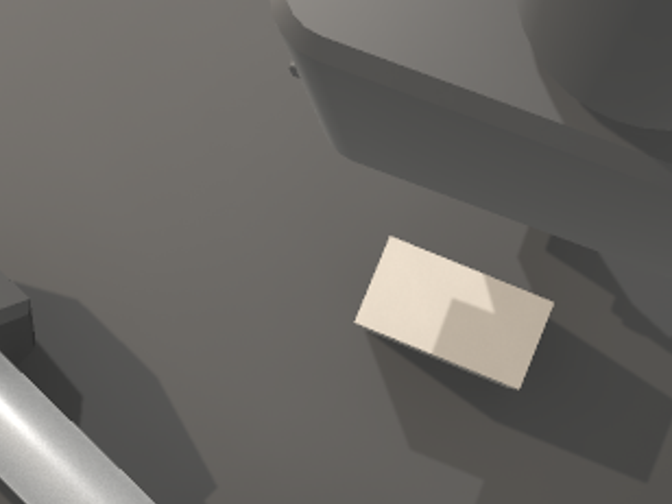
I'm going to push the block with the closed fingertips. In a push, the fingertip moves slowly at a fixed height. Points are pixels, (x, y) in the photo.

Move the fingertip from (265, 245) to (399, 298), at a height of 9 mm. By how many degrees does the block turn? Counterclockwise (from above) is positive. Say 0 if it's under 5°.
0
